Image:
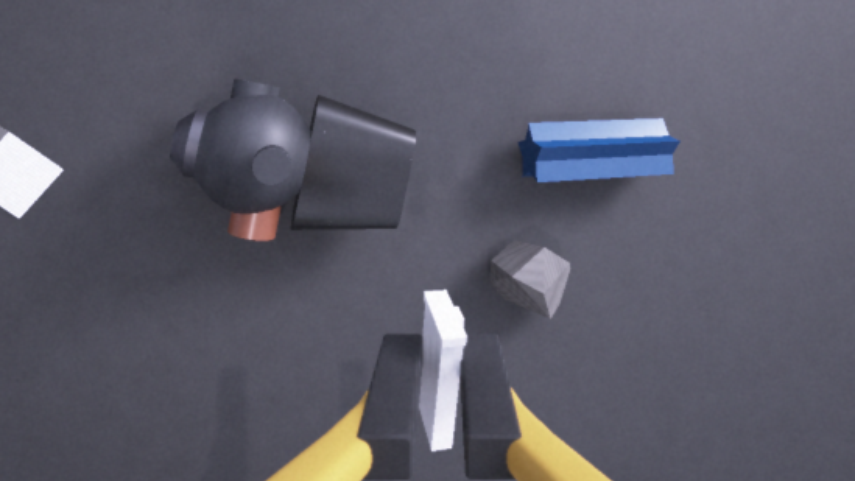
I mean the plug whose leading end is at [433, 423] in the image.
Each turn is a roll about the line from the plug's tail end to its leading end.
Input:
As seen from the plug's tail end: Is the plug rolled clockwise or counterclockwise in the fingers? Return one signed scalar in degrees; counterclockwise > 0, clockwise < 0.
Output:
15

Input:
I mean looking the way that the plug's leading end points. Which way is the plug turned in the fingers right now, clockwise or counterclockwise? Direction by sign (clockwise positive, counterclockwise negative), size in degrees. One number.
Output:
-15

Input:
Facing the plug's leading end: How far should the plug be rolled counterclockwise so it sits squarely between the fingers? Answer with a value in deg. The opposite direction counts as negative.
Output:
15
